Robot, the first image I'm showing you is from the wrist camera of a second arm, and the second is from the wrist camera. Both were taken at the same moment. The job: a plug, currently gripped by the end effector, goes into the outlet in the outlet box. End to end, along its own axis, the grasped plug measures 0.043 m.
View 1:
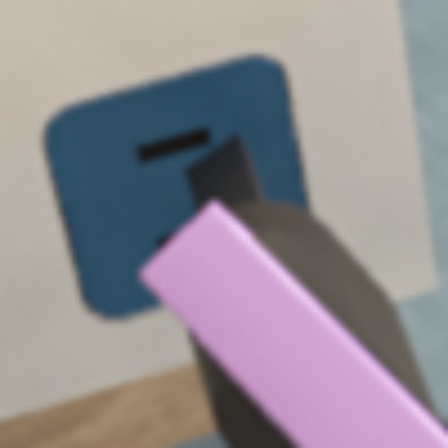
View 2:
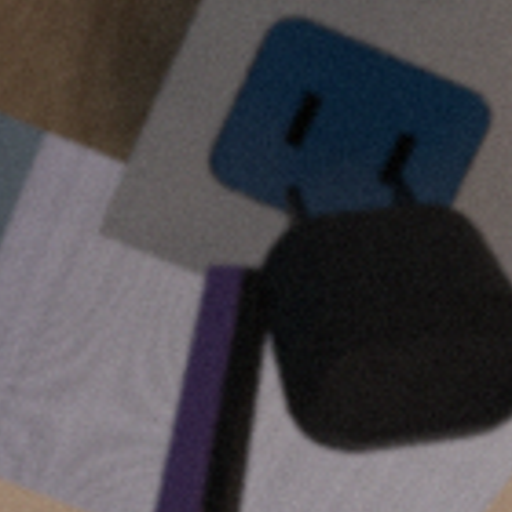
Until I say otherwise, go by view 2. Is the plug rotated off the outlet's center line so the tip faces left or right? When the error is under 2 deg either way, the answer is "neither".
Left
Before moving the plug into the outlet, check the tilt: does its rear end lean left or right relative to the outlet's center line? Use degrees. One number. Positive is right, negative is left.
11
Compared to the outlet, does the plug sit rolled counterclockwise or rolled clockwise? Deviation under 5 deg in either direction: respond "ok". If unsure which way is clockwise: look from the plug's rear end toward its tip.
Counterclockwise
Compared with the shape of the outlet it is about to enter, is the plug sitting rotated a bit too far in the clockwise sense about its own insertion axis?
No
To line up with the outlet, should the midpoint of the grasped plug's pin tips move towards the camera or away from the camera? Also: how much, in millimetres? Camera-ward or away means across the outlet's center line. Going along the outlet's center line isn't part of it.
Towards, 6.0 mm
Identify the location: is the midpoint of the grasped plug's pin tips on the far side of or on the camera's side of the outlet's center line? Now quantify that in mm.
Far side, 6.0 mm
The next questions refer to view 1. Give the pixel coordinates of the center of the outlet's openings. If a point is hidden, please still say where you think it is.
(183, 192)
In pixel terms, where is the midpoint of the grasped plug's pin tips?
(252, 196)
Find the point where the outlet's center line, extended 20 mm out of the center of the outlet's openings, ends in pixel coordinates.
(241, 327)
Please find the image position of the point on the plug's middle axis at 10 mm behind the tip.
(271, 251)
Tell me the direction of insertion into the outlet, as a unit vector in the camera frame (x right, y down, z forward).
[-0.40, -0.68, 0.62]
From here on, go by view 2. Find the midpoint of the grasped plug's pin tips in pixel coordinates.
(344, 203)
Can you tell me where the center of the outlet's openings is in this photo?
(350, 139)
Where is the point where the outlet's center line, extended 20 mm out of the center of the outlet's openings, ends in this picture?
(347, 206)
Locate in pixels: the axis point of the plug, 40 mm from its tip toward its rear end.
(417, 373)
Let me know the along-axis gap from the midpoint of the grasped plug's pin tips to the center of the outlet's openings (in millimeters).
5.3 mm
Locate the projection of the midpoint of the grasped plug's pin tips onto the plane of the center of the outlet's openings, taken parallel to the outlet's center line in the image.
(345, 185)
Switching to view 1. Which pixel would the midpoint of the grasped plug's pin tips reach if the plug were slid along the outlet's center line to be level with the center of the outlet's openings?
(236, 161)
